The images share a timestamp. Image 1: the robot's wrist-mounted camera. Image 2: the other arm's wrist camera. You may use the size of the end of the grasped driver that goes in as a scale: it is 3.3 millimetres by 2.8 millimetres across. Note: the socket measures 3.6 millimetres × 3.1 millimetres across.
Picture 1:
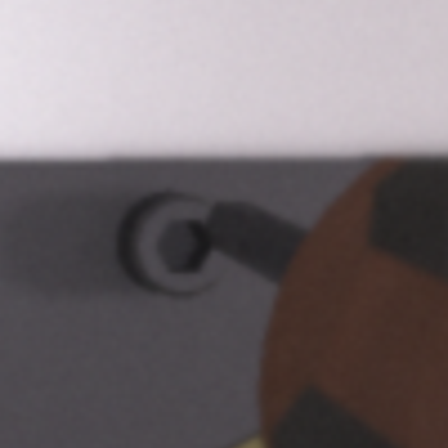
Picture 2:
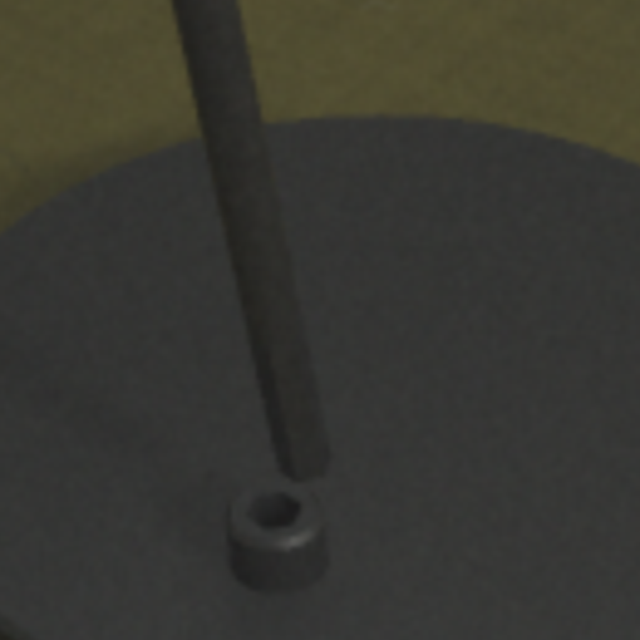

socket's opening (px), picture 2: [274, 510]
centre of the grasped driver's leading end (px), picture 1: [229, 224]
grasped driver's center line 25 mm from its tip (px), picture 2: [221, 76]
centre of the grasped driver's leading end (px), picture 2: [306, 468]
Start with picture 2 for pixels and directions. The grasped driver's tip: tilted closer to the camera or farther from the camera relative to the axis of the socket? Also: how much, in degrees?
closer, 1°
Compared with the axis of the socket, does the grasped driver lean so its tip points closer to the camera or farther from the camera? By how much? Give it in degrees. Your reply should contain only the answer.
closer, 1°
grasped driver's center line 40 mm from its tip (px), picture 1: [422, 324]
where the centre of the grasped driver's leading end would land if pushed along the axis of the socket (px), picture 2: [310, 512]
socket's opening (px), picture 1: [184, 246]
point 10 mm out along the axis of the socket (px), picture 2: [260, 375]
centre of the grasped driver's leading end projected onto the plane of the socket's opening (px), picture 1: [213, 222]
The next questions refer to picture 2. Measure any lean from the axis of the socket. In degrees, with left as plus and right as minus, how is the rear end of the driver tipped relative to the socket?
+6°
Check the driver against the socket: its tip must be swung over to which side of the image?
Left
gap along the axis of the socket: 3.4 mm
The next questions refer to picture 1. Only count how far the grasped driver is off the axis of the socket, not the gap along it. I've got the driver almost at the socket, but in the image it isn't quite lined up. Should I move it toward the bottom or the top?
bottom
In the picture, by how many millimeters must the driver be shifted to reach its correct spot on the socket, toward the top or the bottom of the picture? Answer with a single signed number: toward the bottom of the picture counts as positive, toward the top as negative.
+1.6 mm
